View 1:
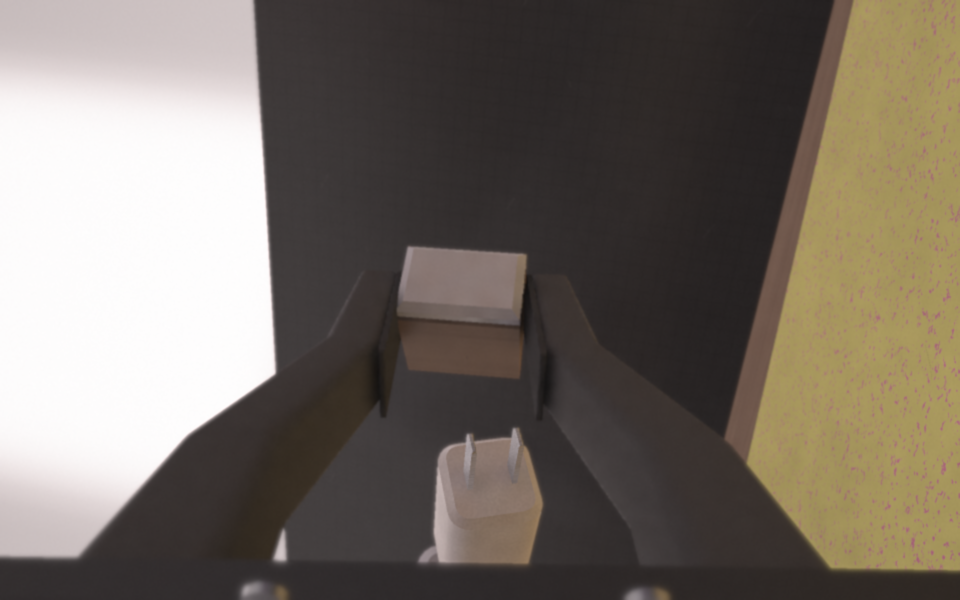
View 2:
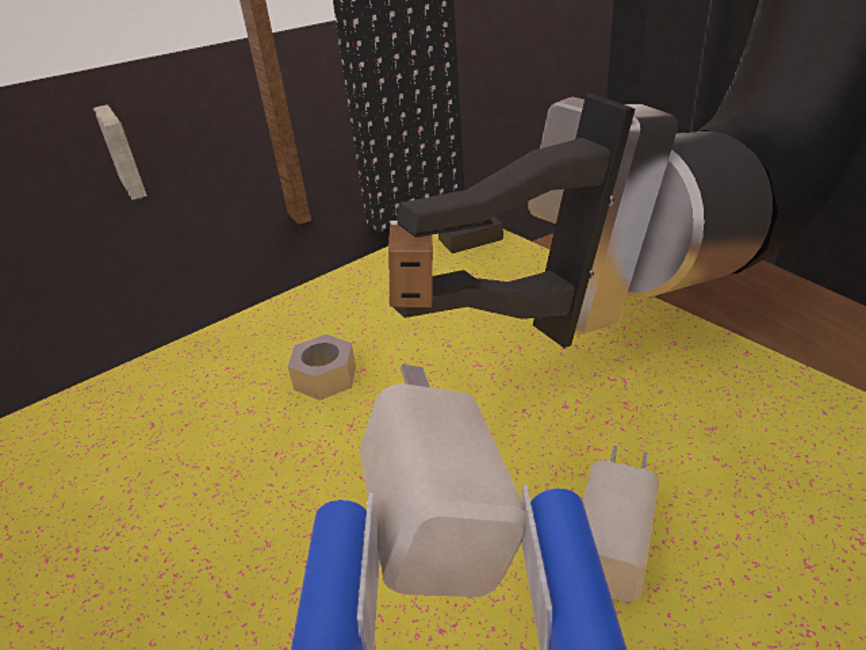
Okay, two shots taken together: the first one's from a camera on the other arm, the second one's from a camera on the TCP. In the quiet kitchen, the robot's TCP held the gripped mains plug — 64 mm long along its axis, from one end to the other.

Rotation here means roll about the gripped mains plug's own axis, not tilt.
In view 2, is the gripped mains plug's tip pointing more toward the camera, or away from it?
Away
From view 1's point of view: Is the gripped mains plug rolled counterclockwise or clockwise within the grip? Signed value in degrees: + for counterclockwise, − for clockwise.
+21.1
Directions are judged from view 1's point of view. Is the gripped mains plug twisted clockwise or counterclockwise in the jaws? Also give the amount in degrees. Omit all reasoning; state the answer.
Counterclockwise, 21.1 deg
